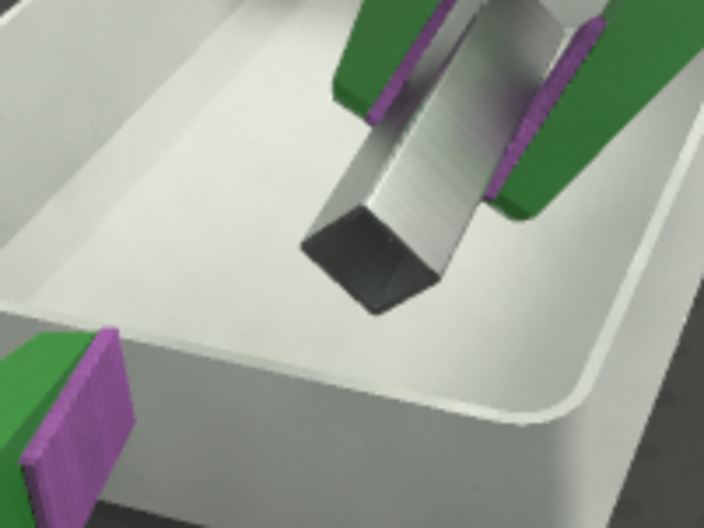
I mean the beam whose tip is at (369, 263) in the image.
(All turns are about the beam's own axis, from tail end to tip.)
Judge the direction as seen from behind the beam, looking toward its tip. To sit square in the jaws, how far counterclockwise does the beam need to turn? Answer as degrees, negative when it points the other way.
-15
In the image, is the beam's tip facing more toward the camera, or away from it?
toward
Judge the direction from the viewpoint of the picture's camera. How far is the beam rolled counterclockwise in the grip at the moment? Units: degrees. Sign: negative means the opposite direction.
-15
